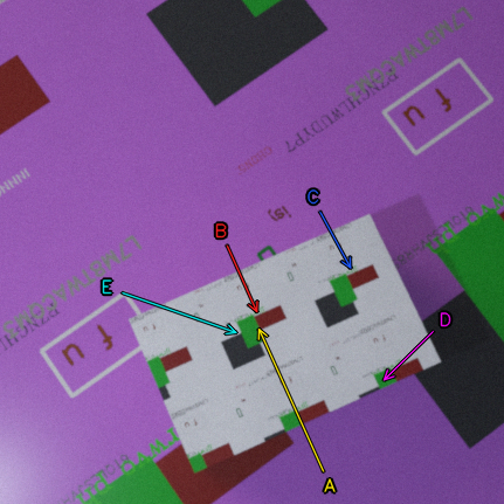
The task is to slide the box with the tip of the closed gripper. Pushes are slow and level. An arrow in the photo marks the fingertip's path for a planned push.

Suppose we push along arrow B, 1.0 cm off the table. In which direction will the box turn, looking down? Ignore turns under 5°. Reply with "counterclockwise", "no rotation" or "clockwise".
no rotation
